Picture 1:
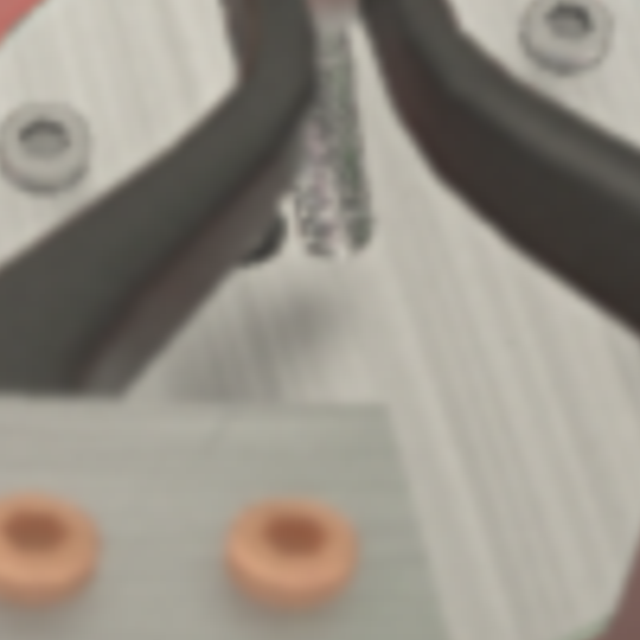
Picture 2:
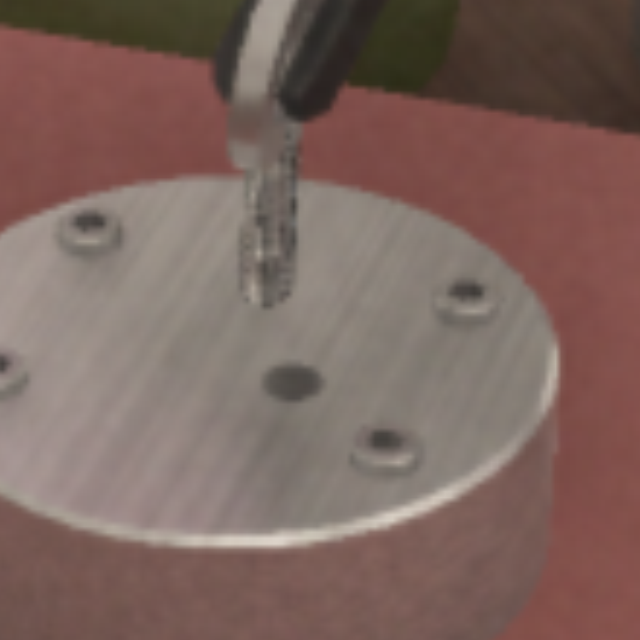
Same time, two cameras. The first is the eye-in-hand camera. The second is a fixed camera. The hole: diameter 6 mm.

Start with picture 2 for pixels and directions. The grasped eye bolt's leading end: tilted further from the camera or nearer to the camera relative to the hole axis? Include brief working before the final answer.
If it were straight, the grasped eye bolt would be seen about 56° from end-on
It's seen about 38° from end-on
Its back end leans 56 - 38 = 18° nearer to the camera, so its leading end points further from the camera
Answer: Further
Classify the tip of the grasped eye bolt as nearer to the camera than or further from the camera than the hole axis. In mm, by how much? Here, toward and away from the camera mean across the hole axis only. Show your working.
Picture 2: leading end at (266, 287), hole at (292, 382)
Picture 1: leading end at (337, 234), hole at (243, 228)
Let g be the gap along the axis, d the offset away from picture 2's camera, and s the offset to the right in picture 2
s ≈ -2.5 mm
In picture 2 it looks 8.8 mm out along the axis: 0.82 g + 0.57 d = 8.8
In picture 1 it looks 0.6 mm out along the axis: 0.45 g - 0.65 d - 0.61 s = 0.6
Solving: g = 6.6 mm, d = 6.0 mm
Answer: Further, 6.0 mm
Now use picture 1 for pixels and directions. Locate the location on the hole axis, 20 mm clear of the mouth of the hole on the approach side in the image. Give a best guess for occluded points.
(272, 80)
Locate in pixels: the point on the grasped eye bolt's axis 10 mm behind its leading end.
(322, 130)
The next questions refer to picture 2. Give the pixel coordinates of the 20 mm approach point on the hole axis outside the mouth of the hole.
(293, 199)
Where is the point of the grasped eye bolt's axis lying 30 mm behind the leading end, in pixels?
(276, 73)
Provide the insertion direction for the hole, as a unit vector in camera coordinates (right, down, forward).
[0.01, 0.79, 0.61]
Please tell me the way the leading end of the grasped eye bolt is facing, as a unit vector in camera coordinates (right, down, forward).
[-0.02, 0.56, 0.83]
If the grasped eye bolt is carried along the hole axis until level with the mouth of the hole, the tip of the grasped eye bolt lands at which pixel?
(266, 345)
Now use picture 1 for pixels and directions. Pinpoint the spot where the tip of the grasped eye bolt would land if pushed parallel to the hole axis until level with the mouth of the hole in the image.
(325, 276)
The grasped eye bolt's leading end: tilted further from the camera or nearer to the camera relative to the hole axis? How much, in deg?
Nearer, 11°
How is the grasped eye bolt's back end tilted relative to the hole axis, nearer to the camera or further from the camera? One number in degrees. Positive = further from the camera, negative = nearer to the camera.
11
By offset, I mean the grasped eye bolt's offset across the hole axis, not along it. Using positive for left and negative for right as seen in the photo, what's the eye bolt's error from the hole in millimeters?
-6.1 mm
